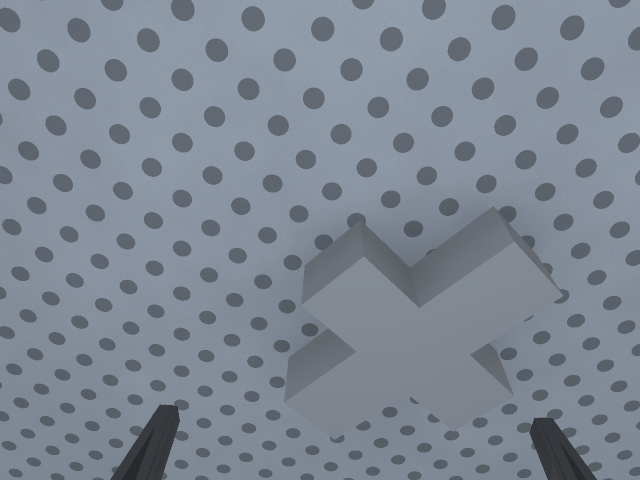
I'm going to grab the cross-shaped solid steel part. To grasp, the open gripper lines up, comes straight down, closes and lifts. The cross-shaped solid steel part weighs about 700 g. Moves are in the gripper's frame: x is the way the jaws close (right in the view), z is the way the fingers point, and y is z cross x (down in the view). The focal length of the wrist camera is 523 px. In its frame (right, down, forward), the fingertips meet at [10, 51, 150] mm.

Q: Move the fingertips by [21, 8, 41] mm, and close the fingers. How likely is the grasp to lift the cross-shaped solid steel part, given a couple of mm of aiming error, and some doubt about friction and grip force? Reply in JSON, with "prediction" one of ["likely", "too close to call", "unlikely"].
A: {"prediction": "likely"}

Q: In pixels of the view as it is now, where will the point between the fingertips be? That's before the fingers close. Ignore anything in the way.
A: [407, 346]

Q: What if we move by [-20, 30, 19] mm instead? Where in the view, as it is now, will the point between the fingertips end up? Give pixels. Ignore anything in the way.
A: [291, 434]

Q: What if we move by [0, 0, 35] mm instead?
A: [351, 338]

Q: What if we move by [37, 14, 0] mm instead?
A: [474, 455]

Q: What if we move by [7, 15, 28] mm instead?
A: [369, 385]

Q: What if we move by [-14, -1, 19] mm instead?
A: [309, 368]

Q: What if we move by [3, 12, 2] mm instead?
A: [363, 440]
